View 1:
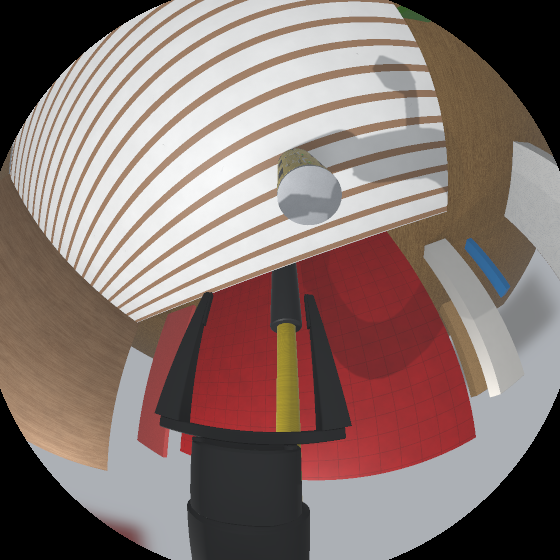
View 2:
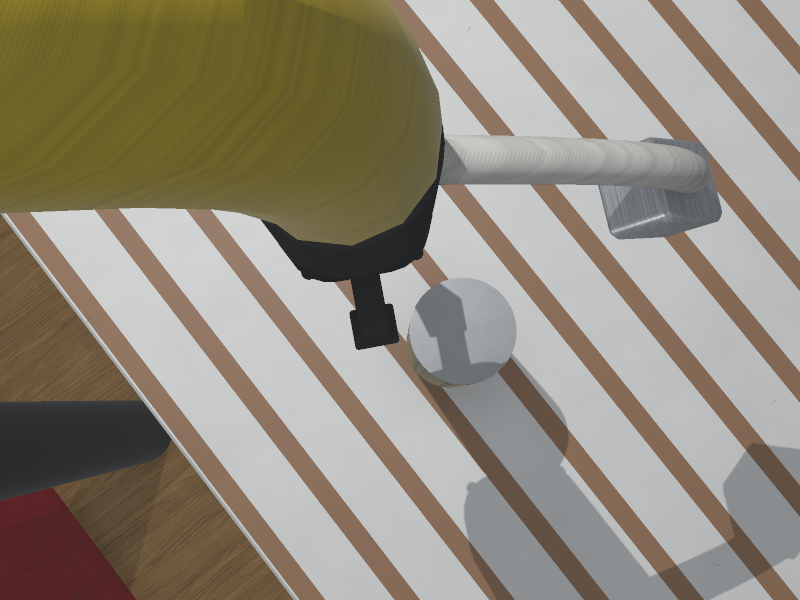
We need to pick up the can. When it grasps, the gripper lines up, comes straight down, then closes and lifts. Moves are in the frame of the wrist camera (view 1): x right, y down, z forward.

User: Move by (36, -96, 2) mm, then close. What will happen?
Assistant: It slips out as the fingers close.

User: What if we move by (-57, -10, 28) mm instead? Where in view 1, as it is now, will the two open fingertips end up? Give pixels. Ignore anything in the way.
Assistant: (167, 279) and (230, 280)

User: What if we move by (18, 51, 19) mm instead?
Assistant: (246, 355) and (321, 355)

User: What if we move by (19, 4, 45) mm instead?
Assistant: (250, 295) and (318, 296)

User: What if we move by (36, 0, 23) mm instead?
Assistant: (268, 292) and (344, 292)

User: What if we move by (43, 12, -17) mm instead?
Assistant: (275, 318) and (373, 316)

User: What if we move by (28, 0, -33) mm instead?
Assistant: (244, 299) and (365, 300)

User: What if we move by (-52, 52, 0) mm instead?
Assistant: (159, 356) and (229, 366)

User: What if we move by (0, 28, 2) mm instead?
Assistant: (215, 333) and (302, 335)
